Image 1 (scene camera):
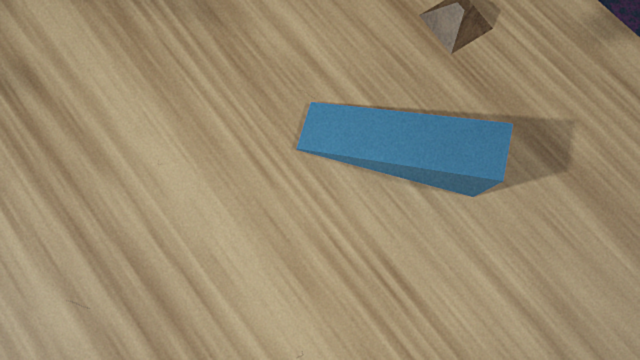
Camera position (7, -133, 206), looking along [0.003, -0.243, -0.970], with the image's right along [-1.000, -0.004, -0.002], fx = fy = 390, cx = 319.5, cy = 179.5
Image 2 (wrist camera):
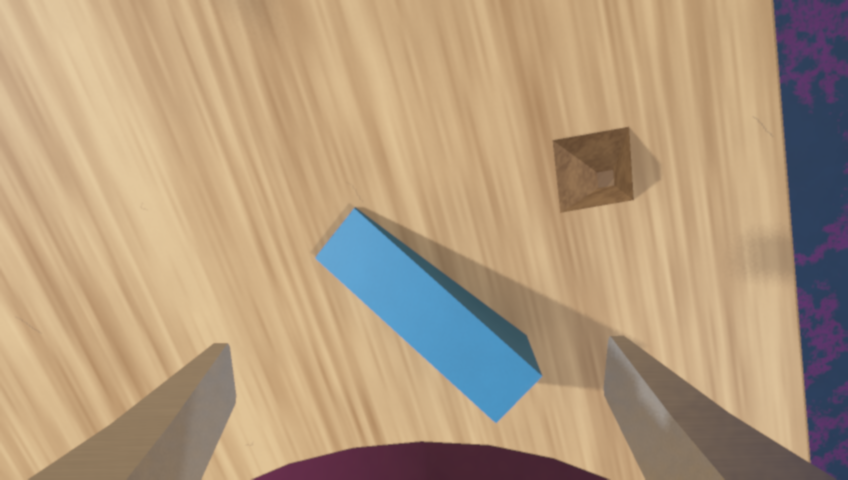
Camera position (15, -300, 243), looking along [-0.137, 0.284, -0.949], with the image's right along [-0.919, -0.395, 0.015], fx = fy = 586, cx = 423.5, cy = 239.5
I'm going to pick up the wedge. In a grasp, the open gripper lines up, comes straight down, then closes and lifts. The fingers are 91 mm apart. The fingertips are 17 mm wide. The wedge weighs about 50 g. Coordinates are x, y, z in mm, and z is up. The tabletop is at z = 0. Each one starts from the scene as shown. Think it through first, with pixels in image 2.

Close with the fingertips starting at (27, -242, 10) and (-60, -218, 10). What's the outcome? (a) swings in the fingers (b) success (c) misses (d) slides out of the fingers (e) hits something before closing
Open fingertips: (330, 171) and (500, 300)
Their height above the table: 10 mm
Way in: a finger hits the wedge at (500, 339).
Answer: e

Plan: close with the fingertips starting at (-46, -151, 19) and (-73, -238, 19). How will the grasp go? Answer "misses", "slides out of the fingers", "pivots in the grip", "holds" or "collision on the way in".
Open fingertips: (410, 421) and (551, 277)
Their height above the table: 19 mm
Way in: clear.
The fingers overlap it by 14 mm from their tips.
Width at the pads: 28 mm
Once gripped, the pads press on it head-on.
Weight: about 50 g
Center of mass: (449, 326), 16 mm horizontally from the middle of where it's gripped
The pads can hold that.
Answer: holds

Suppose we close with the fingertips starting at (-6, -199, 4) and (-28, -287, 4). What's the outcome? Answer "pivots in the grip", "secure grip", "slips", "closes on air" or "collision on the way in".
Open fingertips: (368, 288) and (500, 121)
Their height above the table: 4 mm
Way in: a finger hits the wedge at (375, 309).
Answer: collision on the way in

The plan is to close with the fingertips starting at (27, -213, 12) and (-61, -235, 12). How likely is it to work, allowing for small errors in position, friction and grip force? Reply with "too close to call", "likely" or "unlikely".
Open fingertips: (305, 237) and (520, 269)
Their height above the table: 12 mm
Way in: clear.
The fingers overlap it by 6 mm from their tips.
They meet a corner or a slope.
That's too steep for friction to hold.
Answer: unlikely
